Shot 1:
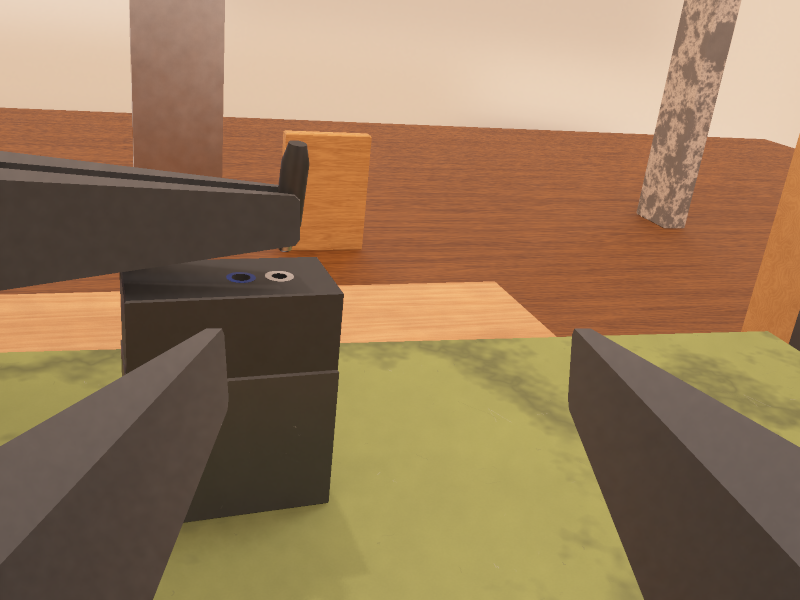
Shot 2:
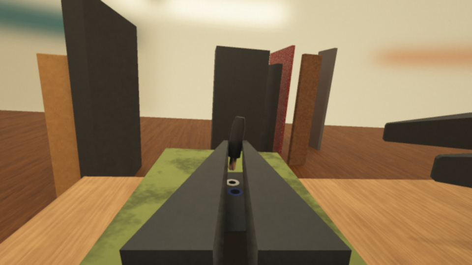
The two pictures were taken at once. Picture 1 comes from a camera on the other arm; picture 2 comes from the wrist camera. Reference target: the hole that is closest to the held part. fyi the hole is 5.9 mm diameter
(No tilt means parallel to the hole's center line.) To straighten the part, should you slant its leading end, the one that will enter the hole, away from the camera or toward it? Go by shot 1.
toward
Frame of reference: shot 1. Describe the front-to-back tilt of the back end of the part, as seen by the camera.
Leaning toward the camera
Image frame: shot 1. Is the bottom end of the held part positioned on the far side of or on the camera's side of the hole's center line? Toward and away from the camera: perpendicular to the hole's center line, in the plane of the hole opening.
Far side
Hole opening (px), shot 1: [279, 276]
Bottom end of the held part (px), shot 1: [284, 250]
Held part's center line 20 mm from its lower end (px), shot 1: [290, 200]
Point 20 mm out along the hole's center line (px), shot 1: [281, 226]
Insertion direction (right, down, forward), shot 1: [-0.10, 0.92, 0.39]
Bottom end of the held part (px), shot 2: [231, 169]
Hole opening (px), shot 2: [232, 182]
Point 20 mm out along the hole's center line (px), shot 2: [234, 158]
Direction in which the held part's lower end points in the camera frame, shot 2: [-0.16, 0.97, 0.18]
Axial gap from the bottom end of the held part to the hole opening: 0.010 m
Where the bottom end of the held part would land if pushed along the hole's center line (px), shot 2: [230, 181]
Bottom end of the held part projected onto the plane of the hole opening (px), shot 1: [283, 274]
